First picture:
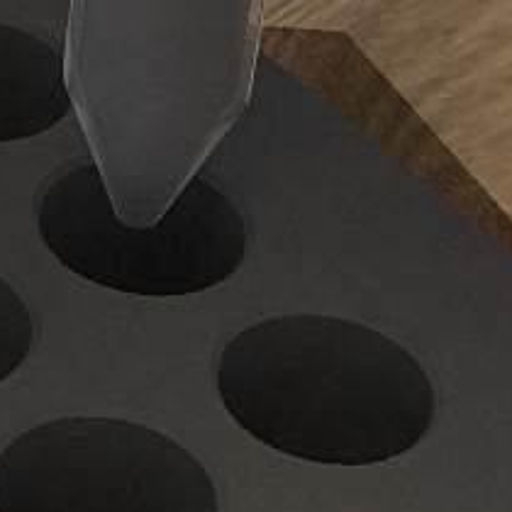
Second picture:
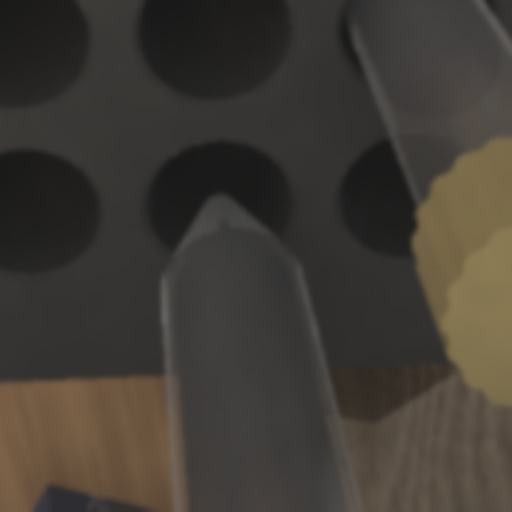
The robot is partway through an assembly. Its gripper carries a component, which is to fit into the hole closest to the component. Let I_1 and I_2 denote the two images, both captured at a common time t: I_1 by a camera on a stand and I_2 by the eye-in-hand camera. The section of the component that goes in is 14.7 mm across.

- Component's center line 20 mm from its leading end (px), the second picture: (240, 338)
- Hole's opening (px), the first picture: (143, 220)
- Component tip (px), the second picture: (219, 208)
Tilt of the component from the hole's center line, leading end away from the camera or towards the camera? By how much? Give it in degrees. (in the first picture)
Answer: 1° towards
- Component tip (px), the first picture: (138, 213)
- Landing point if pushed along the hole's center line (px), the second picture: (219, 202)
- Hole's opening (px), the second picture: (220, 208)
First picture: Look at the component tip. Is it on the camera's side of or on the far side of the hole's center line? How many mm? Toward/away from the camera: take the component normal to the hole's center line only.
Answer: 0.7 mm to the camera's side
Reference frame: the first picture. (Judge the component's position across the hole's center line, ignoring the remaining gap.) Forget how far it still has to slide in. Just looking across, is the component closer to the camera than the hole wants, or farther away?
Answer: closer
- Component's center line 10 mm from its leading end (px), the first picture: (152, 113)
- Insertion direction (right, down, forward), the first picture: [-0.09, 0.67, 0.74]
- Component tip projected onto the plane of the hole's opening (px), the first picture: (136, 224)
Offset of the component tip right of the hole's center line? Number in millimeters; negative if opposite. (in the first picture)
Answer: -0.5
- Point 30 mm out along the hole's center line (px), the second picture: (242, 425)
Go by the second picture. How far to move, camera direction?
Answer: 0.9 mm away from the camera.
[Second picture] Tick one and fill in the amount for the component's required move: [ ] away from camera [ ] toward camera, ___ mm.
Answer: Away from camera, 0.9 mm
